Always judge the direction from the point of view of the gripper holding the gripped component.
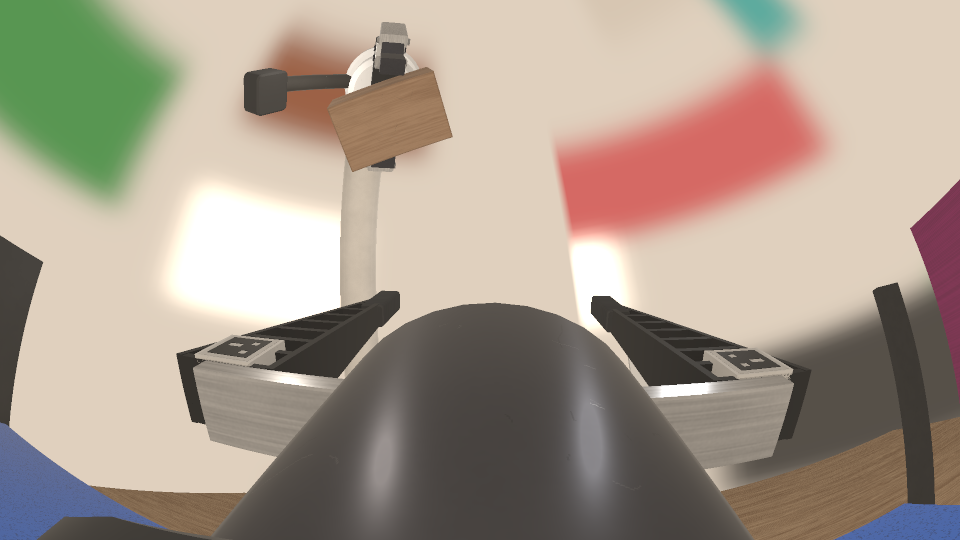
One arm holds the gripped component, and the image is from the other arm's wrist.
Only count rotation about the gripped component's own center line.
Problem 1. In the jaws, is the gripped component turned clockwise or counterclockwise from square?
clockwise
